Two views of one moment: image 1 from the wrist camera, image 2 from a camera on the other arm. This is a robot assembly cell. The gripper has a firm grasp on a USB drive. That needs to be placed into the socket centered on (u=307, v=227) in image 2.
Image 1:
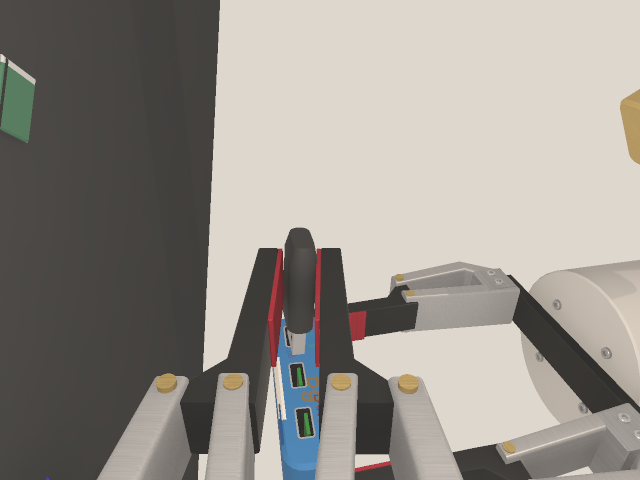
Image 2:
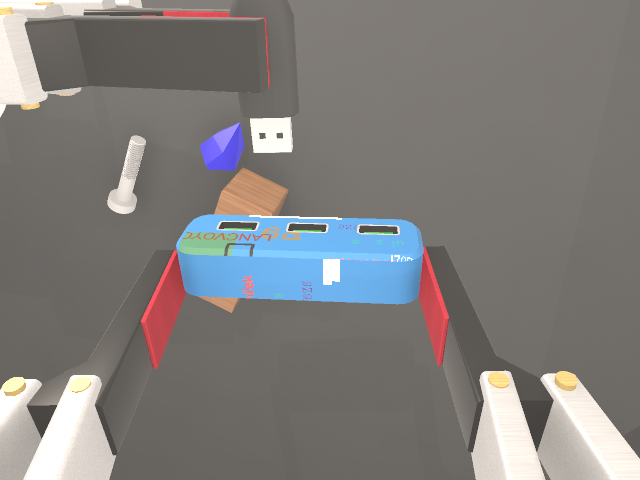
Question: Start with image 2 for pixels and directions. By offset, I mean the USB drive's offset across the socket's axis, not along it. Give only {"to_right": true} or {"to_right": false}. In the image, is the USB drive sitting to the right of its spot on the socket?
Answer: {"to_right": false}
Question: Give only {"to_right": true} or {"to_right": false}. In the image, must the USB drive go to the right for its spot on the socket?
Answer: {"to_right": true}
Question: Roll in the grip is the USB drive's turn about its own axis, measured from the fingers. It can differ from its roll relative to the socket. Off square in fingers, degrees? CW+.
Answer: -12.5°
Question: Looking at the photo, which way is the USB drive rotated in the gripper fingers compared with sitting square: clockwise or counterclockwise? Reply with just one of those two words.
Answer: counterclockwise
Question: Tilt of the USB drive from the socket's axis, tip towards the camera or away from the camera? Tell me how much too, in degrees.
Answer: away, 2.8°
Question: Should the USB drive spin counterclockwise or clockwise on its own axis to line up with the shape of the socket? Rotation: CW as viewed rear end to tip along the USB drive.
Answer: clockwise
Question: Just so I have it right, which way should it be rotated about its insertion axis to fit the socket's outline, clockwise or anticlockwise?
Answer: Clockwise
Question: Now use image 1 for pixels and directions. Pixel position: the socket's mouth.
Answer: (297,375)
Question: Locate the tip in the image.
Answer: (295,343)
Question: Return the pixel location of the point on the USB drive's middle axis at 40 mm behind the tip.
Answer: (300,251)
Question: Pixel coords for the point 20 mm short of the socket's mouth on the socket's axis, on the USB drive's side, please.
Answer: (297,338)
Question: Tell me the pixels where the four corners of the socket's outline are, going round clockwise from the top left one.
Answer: (289,364), (302,363), (305,386), (292,387)
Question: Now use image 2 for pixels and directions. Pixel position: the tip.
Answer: (273,150)
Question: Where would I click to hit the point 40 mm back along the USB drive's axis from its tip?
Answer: (261,12)
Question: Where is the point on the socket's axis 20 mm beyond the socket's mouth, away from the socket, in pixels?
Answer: (305,172)
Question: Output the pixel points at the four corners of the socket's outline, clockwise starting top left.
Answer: (289,223), (326,224), (325,232), (287,231)
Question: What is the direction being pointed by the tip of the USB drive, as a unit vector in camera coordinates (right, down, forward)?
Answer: [0.03, 0.83, 0.55]
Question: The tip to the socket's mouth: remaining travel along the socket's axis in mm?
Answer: 26.8 mm
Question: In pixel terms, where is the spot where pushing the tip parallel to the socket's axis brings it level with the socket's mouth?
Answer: (278,224)
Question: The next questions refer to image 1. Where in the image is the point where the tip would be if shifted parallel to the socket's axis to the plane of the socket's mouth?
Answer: (296,394)
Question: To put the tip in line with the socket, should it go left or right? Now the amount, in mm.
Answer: right, 0.5 mm
